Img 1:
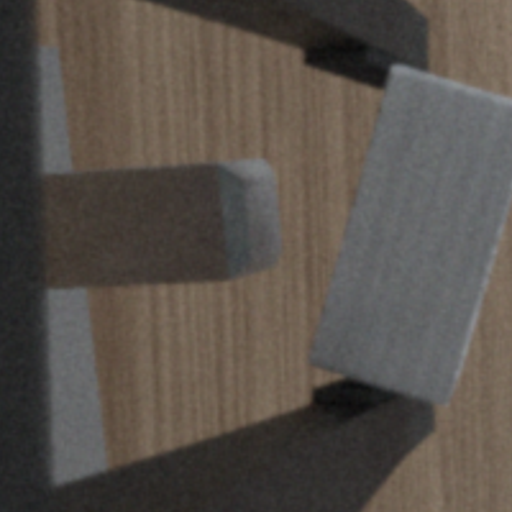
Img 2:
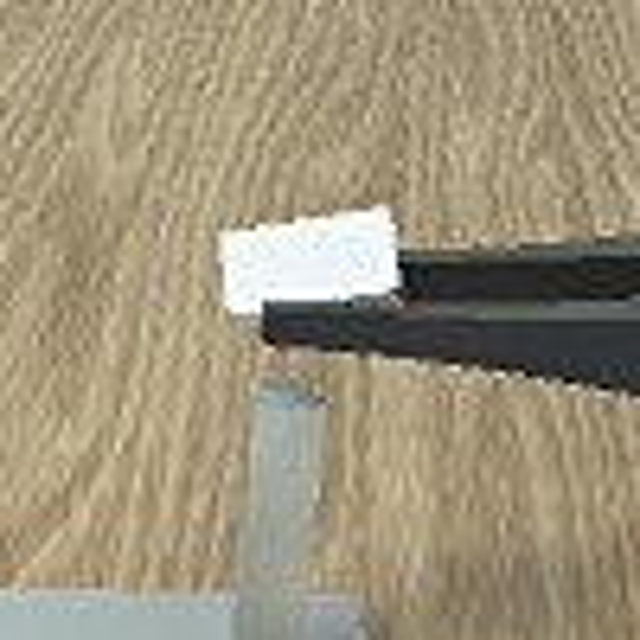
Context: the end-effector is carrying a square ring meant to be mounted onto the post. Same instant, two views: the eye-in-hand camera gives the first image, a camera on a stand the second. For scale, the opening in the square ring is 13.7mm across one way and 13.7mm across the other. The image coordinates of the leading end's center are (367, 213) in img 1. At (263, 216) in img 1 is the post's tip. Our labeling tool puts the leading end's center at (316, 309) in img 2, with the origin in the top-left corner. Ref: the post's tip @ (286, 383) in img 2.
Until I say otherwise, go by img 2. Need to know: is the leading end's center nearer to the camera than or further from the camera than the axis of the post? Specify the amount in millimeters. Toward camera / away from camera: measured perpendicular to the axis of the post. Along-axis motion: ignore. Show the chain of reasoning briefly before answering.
Img 2: leading end at (316, 309), post at (286, 383)
Img 1: leading end at (367, 213), post at (263, 216)
Let g be the gap along the axis, d the offset away from img 2's camera, and s the offset to the right in img 2
s ≈ 4.6 mm
In img 2 it looks 13.6 mm out along the axis: 0.96 g + 0.29 d = 13.6
In img 1 it looks 0.3 mm across the axis (down is positive): 1.0 d - 0.05 s = 0.3
Solving: g = 14.0 mm, d = 0.5 mm
Final answer: Further, 0.5 mm

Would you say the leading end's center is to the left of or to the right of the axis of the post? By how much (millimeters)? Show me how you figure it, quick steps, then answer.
Leading end at (316, 309), post at (286, 383)
Gap along the axis ≈ 14.0 mm
Pushed straight on, it lands at (311, 384)
Its miss has a component of 24.8 px to the right
Scale that way ≈ 5.45 px/mm
Offset = 24.8 / 5.45 = 4.6 mm
Final answer: Right, 4.6 mm

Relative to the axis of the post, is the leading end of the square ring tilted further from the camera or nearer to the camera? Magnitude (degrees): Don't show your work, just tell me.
Nearer, 20 degrees

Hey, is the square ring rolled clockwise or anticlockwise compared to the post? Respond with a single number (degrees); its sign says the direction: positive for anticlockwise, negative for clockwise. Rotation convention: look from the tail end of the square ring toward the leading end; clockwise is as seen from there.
-5

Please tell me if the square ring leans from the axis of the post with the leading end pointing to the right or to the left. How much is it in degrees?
Right, 12 degrees

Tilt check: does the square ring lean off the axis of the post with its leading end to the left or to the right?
Right

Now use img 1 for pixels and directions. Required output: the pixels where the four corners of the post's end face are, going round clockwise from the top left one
(243, 179), (275, 175), (282, 251), (251, 260)

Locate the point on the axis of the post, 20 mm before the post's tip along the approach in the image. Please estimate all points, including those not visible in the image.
(431, 207)

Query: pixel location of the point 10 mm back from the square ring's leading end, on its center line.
(455, 239)

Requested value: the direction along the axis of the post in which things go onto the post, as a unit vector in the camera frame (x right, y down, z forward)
[-0.98, 0.04, 0.22]

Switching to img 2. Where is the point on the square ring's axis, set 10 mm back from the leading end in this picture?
(308, 254)

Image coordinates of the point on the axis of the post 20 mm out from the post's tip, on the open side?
(292, 276)

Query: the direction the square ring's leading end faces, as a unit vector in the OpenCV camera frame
[0.15, 0.98, 0.11]

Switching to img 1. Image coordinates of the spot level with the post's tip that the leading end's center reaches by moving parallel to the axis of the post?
(247, 220)
